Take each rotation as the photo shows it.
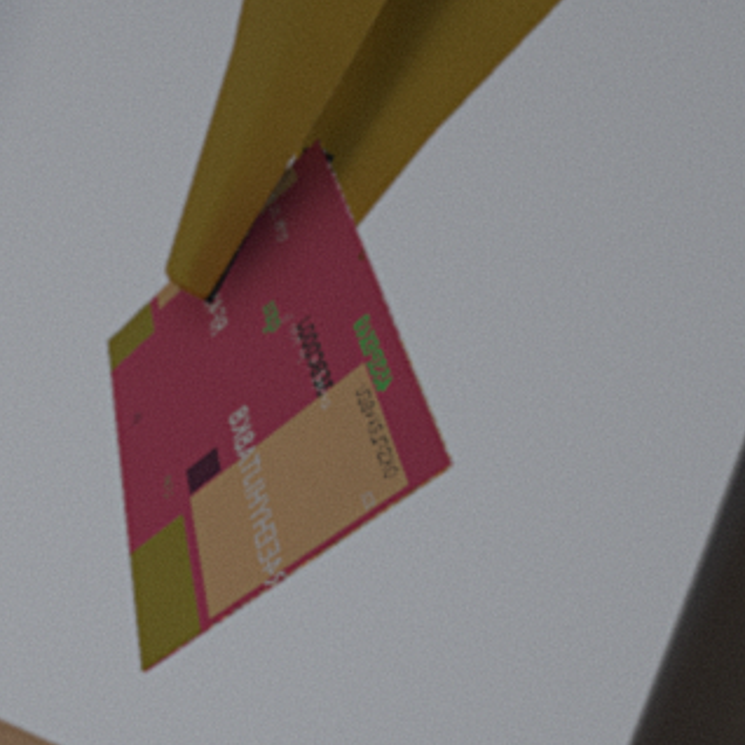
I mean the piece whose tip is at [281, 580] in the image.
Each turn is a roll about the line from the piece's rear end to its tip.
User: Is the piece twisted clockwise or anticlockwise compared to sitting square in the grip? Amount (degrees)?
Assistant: 13 degrees clockwise
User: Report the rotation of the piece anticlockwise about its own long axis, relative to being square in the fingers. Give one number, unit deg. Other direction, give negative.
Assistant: -13
